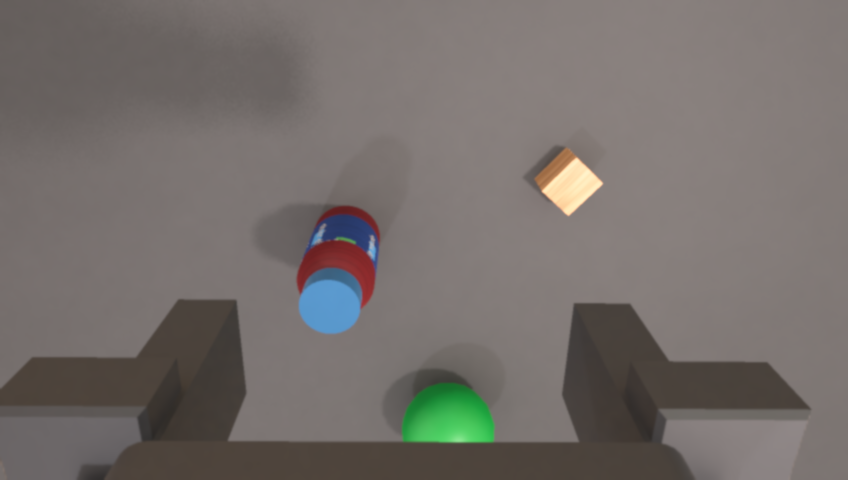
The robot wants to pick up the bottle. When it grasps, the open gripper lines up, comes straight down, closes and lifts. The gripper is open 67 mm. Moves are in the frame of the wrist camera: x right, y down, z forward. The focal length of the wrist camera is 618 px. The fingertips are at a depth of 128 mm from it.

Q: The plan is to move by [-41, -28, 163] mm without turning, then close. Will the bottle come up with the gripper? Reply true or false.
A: false

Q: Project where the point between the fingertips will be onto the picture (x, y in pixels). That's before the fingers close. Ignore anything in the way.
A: [329, 226]
